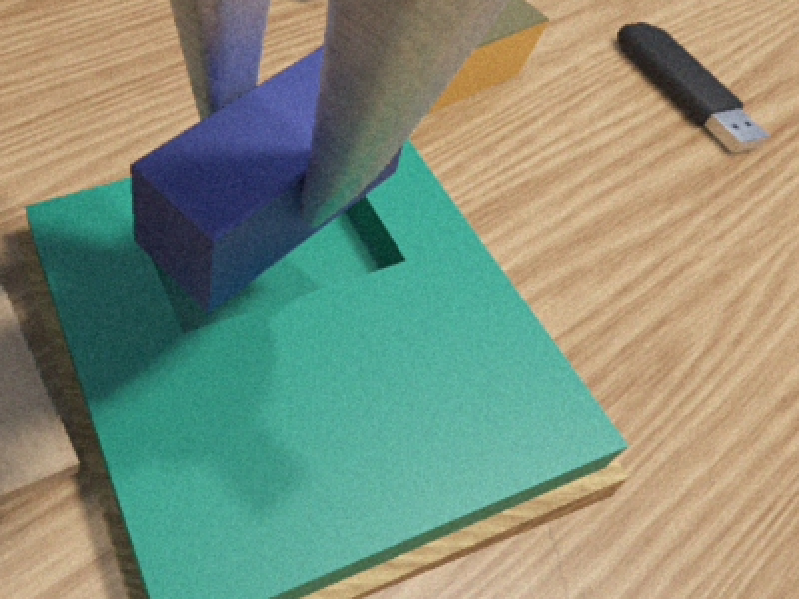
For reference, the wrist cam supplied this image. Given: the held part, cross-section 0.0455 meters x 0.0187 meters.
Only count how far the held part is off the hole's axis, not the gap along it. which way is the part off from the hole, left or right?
left
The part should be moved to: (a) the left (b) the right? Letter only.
b
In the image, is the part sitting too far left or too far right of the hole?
Left
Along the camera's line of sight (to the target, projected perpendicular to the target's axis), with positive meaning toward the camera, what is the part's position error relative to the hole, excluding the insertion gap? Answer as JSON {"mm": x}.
{"mm": 10.0}
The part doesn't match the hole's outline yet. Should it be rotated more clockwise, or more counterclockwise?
It should be rotated more clockwise.
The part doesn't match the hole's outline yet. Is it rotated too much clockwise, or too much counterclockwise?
It's rotated too much counterclockwise.
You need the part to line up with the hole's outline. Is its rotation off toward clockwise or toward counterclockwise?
It's off toward counterclockwise.
